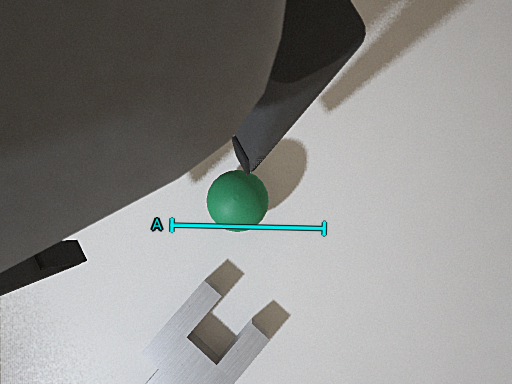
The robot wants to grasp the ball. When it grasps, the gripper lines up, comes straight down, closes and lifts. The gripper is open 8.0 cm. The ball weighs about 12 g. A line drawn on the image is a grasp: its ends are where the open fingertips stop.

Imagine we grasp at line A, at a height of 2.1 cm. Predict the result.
A finger catches its edge, and pushes it aside.
